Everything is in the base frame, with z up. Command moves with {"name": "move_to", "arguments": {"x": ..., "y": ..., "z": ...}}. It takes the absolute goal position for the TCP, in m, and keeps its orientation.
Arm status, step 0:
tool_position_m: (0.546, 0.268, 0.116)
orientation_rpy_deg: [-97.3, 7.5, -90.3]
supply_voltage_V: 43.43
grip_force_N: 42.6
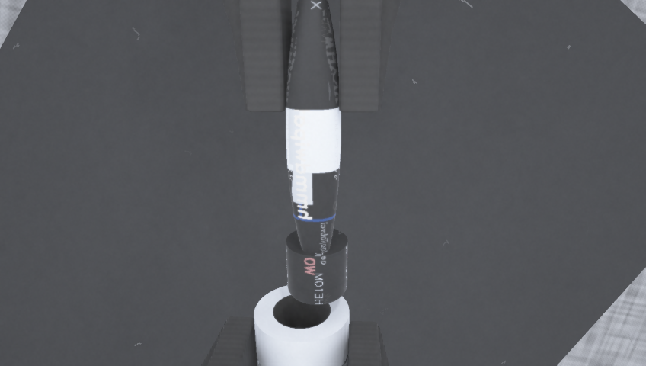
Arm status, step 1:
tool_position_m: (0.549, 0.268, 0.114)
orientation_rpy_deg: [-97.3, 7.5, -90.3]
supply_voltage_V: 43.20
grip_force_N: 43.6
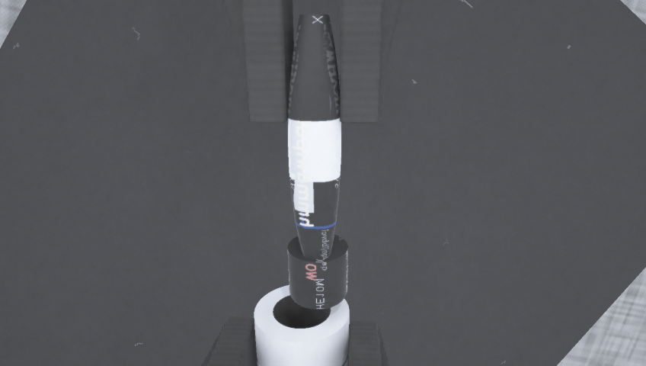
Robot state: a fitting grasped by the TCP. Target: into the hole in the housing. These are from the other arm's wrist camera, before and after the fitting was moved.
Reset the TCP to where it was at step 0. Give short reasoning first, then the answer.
Now at (0.549, 0.268, 0.114)
Move by (-0.003, 0.000, 0.002)
x: 0.549 - 0.003 = 0.546
y: 0.268 + 0.000 = 0.268
z: 0.114 + 0.002 = 0.116
Final answer: {"name": "move_to", "arguments": {"x": 0.546, "y": 0.268, "z": 0.116}}

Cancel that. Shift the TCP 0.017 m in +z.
{"name": "move_to", "arguments": {"x": 0.549, "y": 0.268, "z": 0.131}}
